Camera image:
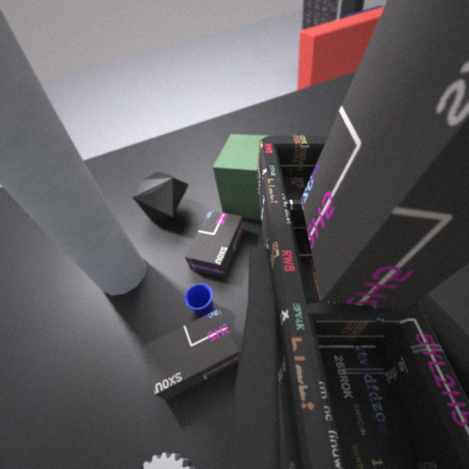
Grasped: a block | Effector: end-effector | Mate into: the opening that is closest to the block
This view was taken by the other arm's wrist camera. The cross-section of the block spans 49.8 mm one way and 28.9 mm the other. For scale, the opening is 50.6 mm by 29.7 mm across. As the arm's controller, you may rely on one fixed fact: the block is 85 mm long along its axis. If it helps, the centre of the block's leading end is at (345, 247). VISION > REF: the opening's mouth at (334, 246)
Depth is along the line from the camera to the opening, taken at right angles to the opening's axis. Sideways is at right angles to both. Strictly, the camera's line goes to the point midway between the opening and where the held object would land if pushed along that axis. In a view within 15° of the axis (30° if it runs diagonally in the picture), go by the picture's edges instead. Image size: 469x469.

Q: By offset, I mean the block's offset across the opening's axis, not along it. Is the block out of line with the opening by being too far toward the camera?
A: Yes
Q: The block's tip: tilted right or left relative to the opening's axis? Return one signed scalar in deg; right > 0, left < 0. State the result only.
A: -7
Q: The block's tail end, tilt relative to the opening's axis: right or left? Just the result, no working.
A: right
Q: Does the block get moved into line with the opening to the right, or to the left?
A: left
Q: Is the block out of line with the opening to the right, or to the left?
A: right
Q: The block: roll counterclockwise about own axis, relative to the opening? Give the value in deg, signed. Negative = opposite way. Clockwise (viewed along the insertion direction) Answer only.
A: -2
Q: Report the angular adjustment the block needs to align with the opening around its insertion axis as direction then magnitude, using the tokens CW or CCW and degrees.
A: CCW 2
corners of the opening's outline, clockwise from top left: (290, 206), (351, 206), (394, 300), (310, 300)
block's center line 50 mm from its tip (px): (434, 122)
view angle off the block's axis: 49 degrees
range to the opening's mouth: 12.2 cm
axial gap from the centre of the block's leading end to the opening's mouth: 6.4 mm
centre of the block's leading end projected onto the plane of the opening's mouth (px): (340, 257)
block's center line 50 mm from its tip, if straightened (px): (406, 119)
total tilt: 8 degrees
